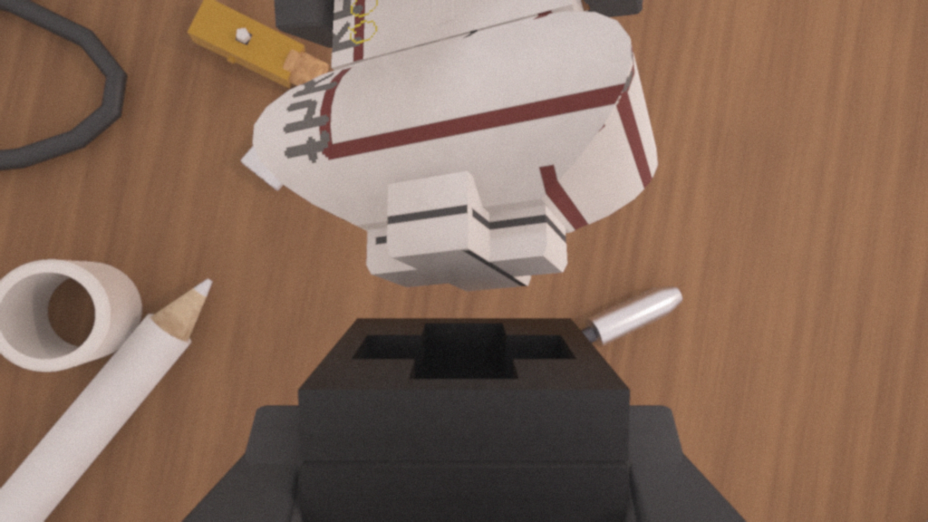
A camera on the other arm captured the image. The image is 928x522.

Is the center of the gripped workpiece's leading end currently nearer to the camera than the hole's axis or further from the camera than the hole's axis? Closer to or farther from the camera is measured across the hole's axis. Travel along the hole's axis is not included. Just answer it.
further

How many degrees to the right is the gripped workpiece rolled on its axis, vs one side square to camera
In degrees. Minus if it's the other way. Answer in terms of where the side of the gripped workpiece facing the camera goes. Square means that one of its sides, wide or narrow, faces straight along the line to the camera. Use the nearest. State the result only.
-22.0

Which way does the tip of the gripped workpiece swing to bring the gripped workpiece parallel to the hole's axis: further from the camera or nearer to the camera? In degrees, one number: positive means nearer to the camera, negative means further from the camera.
-20.7

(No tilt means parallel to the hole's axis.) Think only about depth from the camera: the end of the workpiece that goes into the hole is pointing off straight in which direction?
Toward the camera

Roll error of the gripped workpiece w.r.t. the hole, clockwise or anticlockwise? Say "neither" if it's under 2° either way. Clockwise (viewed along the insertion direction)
clockwise

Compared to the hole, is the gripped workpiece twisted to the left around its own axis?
yes

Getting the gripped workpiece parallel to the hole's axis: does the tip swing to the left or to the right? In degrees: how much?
0.7° left

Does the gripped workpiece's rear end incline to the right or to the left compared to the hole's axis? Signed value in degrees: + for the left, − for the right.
0.7

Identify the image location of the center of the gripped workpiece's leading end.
(467, 273)

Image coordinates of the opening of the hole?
(464, 346)

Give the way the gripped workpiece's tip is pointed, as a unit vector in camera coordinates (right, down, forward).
[0.01, 0.97, -0.24]

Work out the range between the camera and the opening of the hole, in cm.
7.6 cm

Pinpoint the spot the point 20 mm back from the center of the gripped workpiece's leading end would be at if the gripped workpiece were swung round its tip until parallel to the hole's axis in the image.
(467, 125)

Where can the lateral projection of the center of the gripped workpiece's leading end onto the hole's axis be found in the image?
(464, 281)

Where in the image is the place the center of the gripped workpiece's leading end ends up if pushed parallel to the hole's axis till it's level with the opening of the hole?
(467, 331)
